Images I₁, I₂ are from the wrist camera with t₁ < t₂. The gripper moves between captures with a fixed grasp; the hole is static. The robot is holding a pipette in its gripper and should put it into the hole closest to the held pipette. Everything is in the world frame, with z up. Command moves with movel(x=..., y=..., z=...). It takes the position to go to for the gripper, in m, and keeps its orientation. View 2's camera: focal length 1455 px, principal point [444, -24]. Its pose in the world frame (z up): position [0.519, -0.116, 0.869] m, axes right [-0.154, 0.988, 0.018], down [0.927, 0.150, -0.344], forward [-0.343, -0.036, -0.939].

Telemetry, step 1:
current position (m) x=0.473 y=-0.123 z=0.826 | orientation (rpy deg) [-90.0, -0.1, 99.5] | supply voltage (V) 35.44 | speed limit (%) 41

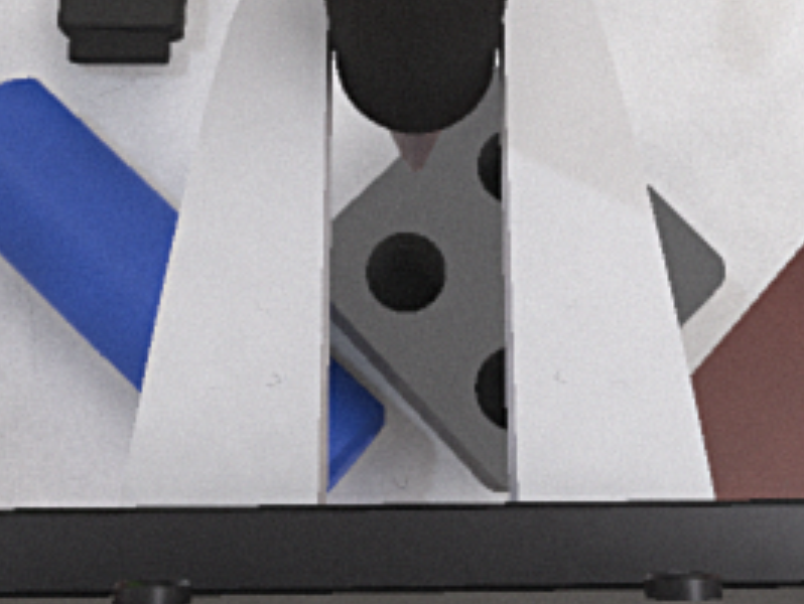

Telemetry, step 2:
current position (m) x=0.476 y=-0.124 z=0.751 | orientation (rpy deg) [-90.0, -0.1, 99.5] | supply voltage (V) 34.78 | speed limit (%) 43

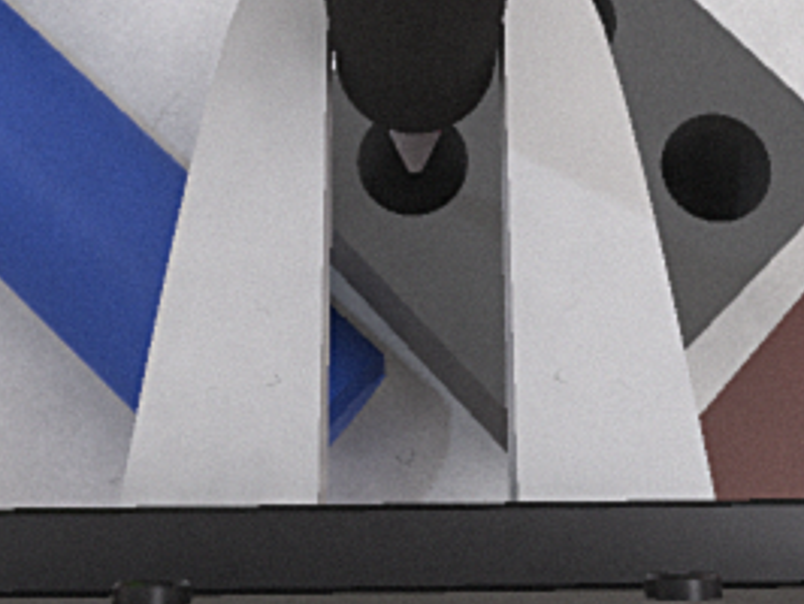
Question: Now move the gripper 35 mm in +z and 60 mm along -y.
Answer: movel(x=0.476, y=-0.184, z=0.786)
